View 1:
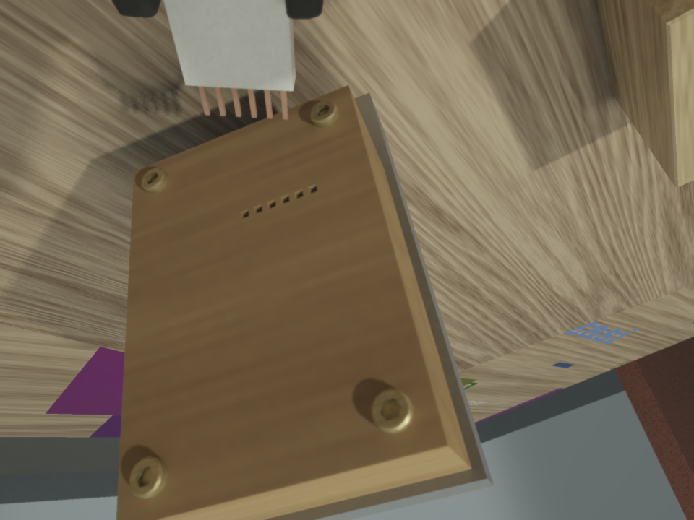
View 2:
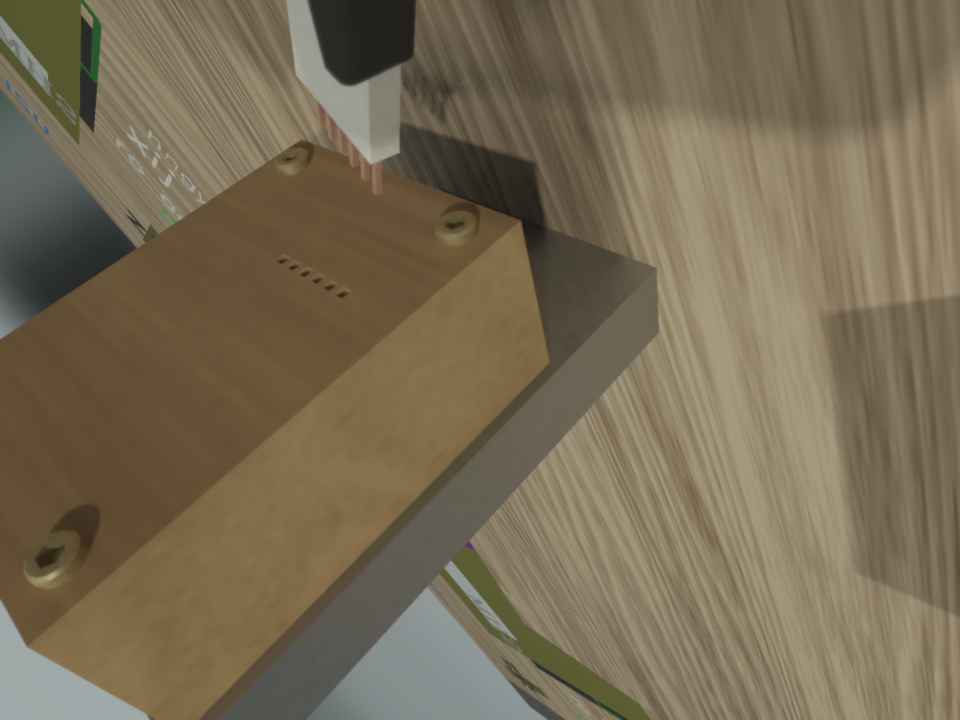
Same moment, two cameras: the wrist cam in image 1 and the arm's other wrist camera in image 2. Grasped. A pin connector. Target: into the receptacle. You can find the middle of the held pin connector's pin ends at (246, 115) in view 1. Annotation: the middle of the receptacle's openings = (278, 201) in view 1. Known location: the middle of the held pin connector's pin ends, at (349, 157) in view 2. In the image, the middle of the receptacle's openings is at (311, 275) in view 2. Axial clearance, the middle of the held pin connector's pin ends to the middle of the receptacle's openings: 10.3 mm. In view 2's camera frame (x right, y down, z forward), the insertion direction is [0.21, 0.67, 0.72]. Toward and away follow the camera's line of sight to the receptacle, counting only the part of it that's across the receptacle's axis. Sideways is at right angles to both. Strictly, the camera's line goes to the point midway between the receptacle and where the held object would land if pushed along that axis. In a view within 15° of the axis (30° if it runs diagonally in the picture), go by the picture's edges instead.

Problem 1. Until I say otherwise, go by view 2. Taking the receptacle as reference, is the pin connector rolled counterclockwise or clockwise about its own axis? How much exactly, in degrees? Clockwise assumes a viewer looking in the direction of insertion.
12° clockwise
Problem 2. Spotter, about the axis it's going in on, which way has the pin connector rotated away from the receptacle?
Clockwise
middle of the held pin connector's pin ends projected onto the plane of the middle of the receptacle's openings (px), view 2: (376, 227)
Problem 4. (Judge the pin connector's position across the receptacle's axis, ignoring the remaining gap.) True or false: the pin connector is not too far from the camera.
False
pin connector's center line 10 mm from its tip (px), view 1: (238, 60)
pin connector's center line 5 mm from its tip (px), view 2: (346, 123)
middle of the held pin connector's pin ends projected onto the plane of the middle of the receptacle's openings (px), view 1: (274, 154)
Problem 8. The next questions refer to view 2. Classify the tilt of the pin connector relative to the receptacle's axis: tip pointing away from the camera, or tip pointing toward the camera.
away
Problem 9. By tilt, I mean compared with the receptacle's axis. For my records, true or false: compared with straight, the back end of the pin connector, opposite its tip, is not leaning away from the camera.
True
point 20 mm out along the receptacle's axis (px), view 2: (237, 128)
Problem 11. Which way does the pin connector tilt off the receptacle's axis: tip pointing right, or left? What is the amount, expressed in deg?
12° left
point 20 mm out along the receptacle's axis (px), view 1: (215, 121)
